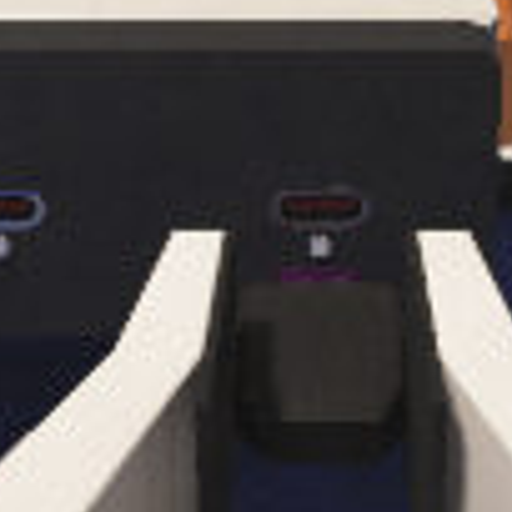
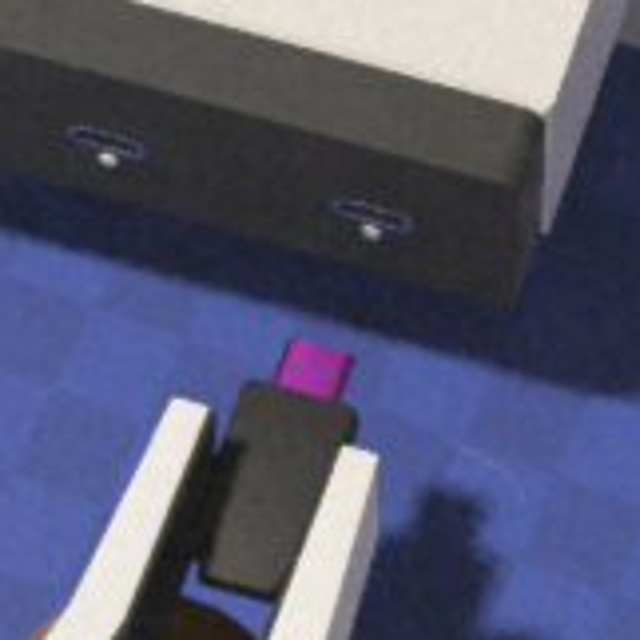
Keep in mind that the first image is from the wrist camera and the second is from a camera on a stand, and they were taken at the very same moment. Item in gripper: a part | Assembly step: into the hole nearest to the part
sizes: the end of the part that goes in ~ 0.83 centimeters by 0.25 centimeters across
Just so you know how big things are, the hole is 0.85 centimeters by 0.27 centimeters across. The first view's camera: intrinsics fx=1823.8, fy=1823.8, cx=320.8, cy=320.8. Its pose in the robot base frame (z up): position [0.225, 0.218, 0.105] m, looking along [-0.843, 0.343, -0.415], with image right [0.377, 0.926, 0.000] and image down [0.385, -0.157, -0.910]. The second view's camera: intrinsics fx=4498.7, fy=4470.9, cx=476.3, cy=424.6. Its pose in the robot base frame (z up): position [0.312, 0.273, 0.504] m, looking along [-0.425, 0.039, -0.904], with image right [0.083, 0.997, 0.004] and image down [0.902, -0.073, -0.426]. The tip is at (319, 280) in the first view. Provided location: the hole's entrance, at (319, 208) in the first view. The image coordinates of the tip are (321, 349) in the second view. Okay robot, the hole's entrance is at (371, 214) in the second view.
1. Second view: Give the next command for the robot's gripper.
It's lined up and straight, so slide it straight in.
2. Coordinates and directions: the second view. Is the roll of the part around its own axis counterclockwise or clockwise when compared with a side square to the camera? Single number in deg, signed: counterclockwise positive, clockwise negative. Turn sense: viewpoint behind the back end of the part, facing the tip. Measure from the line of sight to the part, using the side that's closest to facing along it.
10
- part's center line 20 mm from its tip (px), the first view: (321, 376)
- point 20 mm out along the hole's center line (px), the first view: (320, 287)
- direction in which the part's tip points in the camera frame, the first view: [-0.01, -0.41, 0.91]
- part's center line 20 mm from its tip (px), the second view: (267, 499)
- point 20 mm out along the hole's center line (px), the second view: (318, 360)
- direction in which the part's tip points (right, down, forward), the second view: [0.29, -0.86, 0.41]
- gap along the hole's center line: 18.5 mm
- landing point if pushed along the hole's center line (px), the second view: (370, 214)
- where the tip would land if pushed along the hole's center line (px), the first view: (319, 208)
